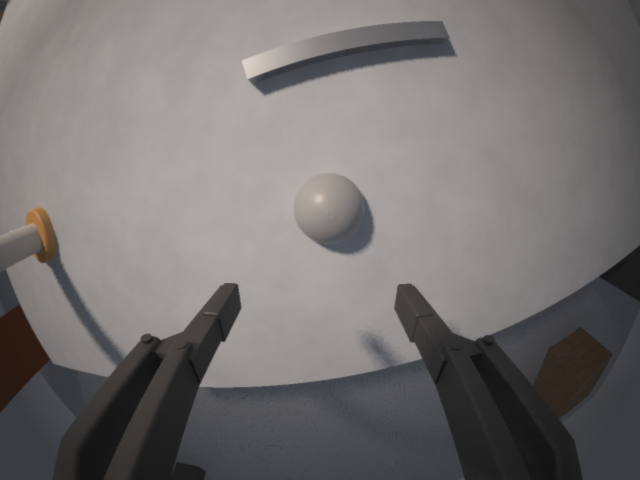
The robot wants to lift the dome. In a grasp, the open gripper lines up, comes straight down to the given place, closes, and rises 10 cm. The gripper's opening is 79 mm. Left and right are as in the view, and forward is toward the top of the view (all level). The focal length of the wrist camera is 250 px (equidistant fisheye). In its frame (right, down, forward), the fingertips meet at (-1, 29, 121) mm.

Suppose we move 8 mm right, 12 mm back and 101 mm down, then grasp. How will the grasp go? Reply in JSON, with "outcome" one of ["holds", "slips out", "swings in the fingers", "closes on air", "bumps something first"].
{"outcome": "closes on air"}

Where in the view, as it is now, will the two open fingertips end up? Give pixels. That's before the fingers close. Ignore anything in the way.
(283, 252) and (371, 252)

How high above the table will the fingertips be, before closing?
15 mm
